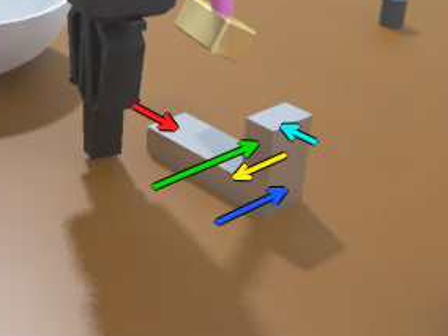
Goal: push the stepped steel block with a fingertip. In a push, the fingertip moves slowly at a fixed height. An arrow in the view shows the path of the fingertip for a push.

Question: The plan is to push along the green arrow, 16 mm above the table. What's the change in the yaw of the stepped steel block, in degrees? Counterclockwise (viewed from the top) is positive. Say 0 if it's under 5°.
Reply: -43
